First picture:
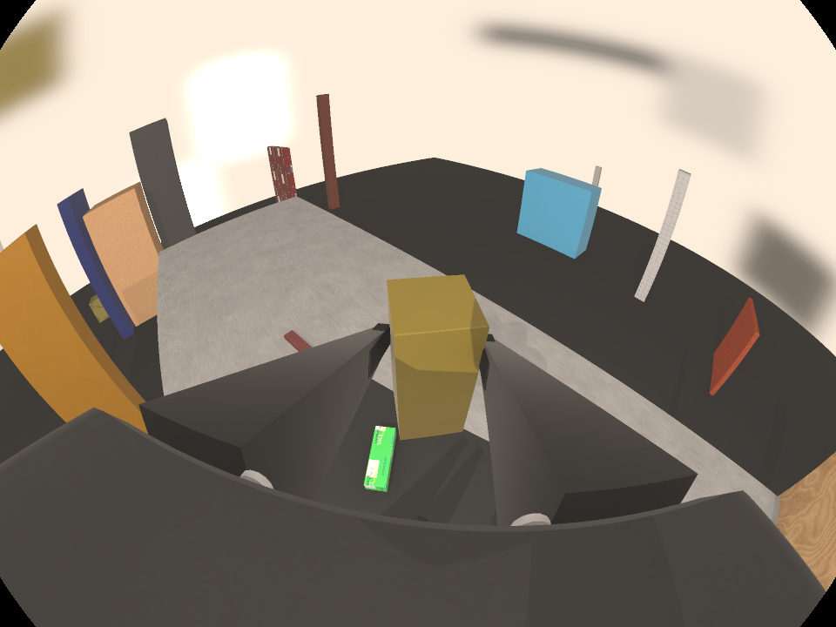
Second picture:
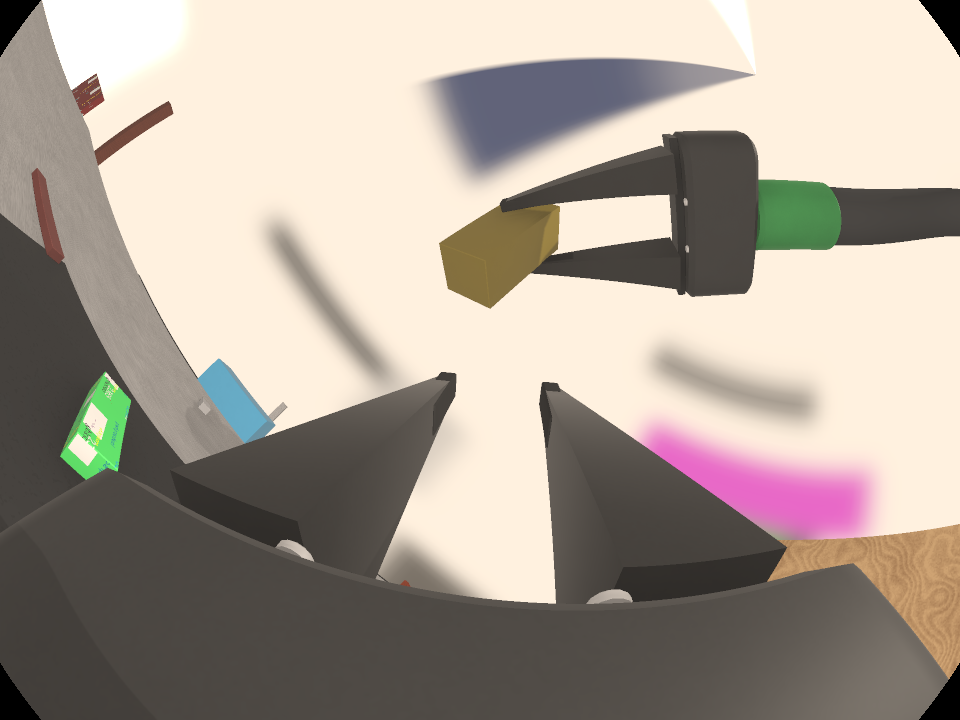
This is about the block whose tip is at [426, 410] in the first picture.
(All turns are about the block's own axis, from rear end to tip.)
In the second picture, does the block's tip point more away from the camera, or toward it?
toward
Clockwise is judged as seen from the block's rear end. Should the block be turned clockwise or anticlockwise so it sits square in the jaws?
clockwise
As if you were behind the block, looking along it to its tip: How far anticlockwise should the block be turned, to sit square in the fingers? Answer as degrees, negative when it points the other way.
-16
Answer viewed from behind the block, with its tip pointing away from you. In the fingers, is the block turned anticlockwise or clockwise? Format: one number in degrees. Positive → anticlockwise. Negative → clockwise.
16
